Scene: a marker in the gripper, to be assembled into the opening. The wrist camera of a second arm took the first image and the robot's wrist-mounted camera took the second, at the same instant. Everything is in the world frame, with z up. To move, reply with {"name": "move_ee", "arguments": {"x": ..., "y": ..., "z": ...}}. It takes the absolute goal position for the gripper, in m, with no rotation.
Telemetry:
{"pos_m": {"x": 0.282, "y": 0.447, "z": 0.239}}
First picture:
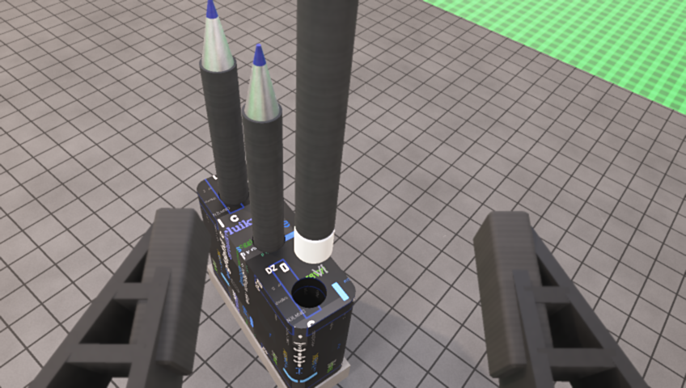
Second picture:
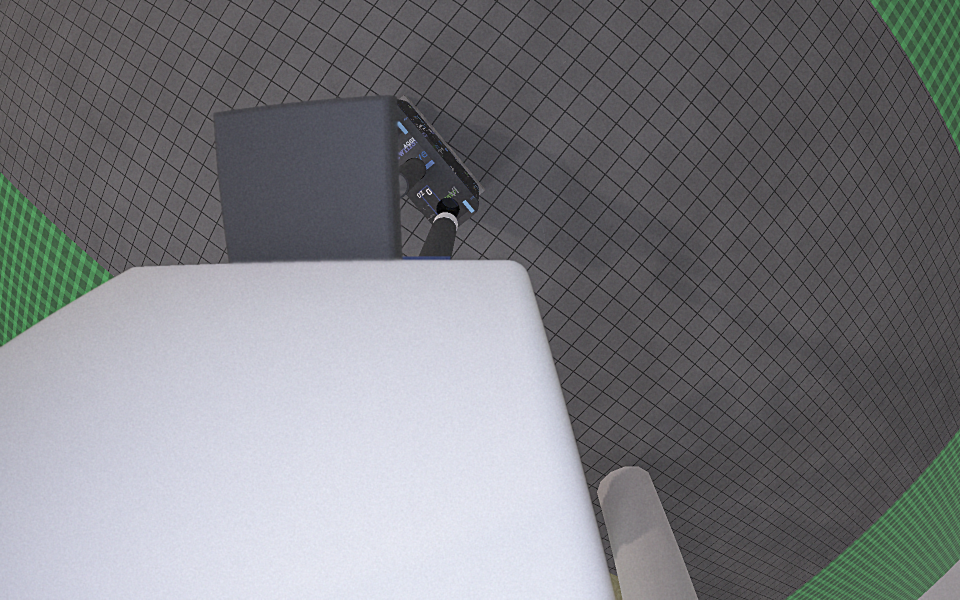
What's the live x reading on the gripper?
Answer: 0.282
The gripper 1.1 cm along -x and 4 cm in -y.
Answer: {"name": "move_ee", "arguments": {"x": 0.271, "y": 0.407, "z": 0.239}}
